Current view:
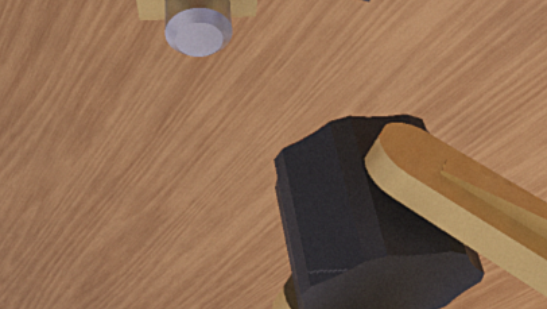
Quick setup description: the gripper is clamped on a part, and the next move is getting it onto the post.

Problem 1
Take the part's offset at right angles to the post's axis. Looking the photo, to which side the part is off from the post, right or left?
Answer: Right
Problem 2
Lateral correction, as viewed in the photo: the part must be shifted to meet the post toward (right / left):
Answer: Left
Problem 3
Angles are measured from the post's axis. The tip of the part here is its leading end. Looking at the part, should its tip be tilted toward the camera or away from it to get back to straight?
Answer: away
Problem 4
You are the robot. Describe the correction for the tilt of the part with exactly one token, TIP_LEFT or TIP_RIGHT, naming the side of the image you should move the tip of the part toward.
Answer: TIP_RIGHT
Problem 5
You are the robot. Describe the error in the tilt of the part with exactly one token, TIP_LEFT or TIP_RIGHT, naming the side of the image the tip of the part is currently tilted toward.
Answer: TIP_LEFT
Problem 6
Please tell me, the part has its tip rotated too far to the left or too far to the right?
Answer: Too far to the left.
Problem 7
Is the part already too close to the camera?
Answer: No
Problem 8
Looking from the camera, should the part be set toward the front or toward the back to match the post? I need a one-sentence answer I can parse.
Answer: It should be set toward the front.
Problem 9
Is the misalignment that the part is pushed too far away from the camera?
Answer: Yes
